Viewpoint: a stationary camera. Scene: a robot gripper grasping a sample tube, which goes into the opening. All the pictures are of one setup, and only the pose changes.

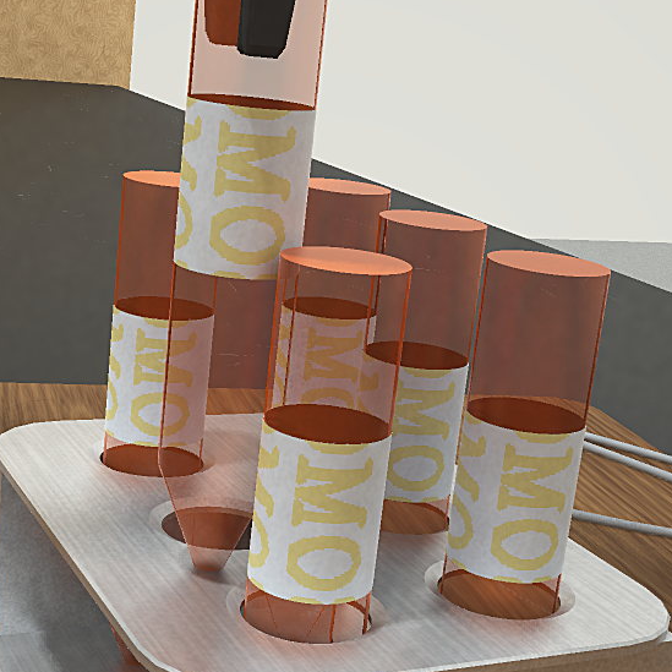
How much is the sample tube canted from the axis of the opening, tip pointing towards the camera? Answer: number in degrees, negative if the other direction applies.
0.0
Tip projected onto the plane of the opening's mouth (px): (208, 566)

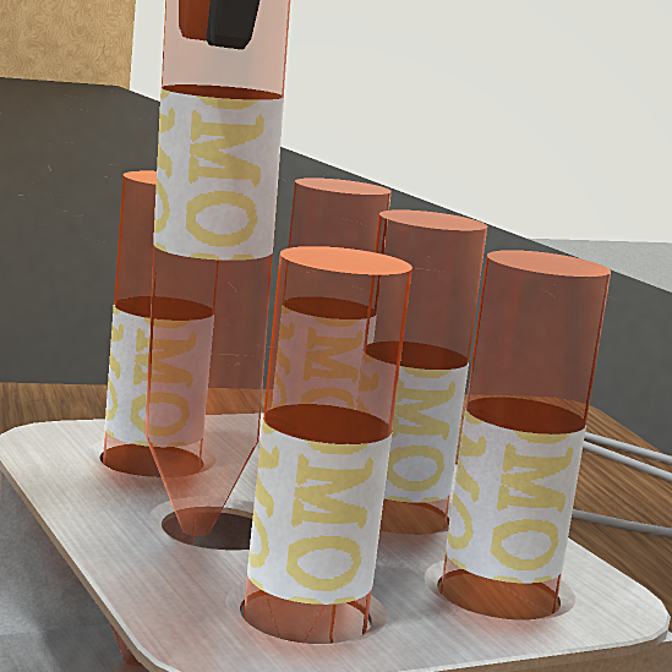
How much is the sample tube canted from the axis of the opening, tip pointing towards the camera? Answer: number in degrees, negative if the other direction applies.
-1.2
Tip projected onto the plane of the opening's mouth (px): (196, 532)
